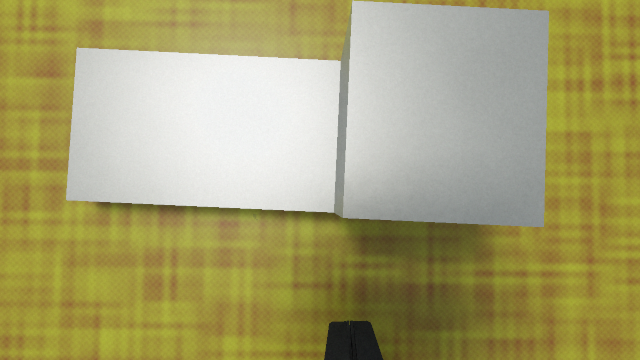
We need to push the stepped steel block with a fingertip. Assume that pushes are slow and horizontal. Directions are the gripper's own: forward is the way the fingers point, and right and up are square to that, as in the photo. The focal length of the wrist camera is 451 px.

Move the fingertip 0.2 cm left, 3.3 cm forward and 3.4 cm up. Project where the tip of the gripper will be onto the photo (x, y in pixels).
(340, 165)

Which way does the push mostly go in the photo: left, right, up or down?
up

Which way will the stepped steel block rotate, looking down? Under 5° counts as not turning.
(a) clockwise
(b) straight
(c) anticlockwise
b
